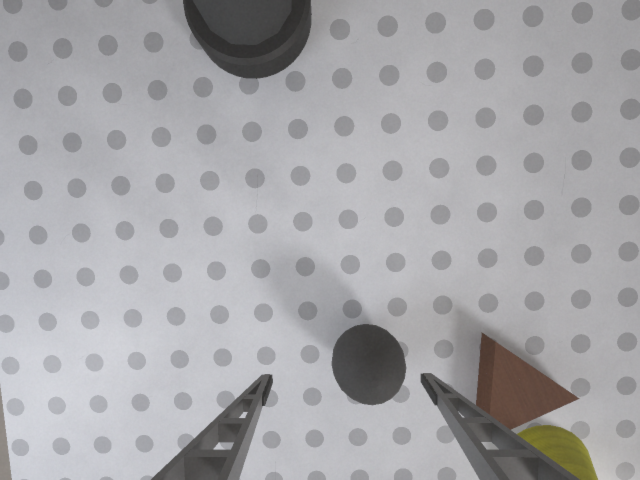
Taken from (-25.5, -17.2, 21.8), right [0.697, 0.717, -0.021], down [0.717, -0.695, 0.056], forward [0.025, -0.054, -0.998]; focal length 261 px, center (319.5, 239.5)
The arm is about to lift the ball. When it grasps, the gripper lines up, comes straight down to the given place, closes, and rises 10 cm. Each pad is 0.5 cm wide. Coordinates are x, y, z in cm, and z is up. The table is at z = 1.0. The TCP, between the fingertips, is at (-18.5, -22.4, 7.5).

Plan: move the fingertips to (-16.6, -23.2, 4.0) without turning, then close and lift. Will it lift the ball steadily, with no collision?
Yes

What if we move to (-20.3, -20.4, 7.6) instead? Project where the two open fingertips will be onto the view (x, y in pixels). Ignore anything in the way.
(274, 333) and (424, 332)

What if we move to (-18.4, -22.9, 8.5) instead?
(263, 397) and (421, 396)

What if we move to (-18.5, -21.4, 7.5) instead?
(285, 366) and (433, 365)
